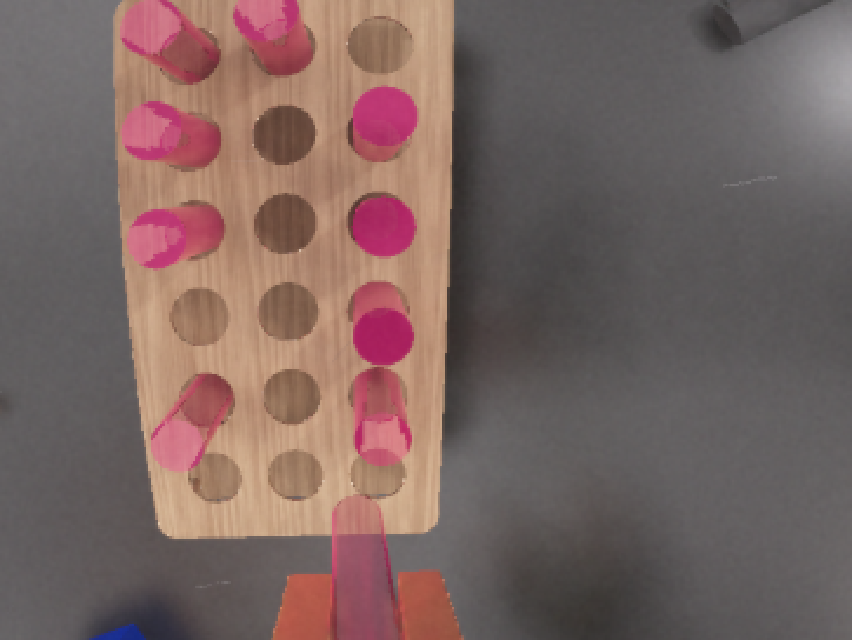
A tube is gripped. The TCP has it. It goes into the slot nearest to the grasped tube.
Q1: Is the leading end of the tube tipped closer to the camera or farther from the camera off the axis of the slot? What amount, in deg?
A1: closer, 1°
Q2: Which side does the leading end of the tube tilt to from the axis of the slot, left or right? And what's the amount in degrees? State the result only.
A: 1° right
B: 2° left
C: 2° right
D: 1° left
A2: B
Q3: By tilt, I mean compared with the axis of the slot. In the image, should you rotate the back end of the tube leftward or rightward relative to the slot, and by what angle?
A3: Leftward, 2°
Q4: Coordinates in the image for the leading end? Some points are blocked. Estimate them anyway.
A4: (356, 516)
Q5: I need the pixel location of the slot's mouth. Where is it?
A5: (378, 474)
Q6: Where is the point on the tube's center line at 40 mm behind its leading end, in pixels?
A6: (364, 611)
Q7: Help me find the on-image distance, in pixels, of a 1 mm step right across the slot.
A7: 3.6
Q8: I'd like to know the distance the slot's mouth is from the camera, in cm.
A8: 18.8 cm
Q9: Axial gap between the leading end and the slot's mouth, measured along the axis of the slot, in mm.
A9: 24.8 mm
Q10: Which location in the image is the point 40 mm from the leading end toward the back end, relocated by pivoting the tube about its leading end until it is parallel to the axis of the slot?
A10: (357, 610)
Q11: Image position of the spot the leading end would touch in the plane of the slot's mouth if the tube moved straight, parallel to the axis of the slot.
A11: (356, 476)
